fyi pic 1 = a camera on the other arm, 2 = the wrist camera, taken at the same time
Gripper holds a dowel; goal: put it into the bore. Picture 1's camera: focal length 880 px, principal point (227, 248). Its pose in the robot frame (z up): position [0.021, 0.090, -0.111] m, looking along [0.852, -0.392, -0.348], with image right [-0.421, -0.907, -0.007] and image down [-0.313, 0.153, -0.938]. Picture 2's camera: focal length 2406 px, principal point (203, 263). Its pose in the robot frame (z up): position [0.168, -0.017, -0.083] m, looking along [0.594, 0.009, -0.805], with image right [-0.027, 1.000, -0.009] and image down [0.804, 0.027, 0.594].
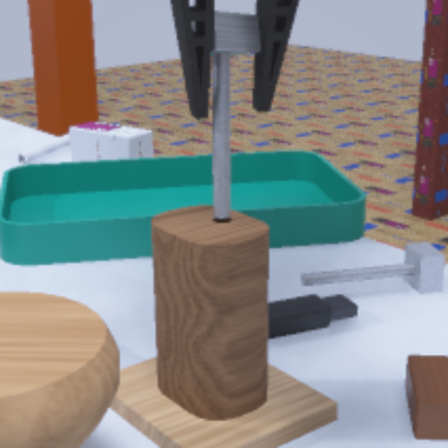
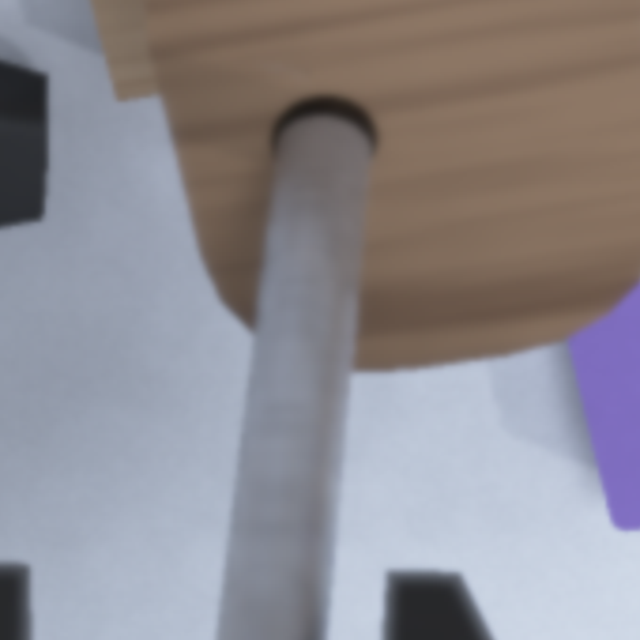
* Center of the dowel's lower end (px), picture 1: (222, 217)
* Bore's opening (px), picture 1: (222, 219)
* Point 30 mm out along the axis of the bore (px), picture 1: (221, 116)
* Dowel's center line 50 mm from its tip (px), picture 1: (220, 39)
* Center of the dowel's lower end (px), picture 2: (324, 150)
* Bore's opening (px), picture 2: (323, 139)
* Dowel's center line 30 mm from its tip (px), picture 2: (274, 616)
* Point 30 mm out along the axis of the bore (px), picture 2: (345, 516)
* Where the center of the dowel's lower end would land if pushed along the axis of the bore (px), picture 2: (323, 143)
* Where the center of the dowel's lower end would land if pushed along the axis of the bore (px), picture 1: (222, 219)
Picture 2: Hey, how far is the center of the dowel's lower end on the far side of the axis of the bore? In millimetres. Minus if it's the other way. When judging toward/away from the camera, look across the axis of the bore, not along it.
0.2
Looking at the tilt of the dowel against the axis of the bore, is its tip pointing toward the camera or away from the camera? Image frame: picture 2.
Toward
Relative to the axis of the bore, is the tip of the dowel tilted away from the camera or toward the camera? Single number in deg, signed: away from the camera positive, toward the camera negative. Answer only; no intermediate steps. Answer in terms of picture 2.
-11
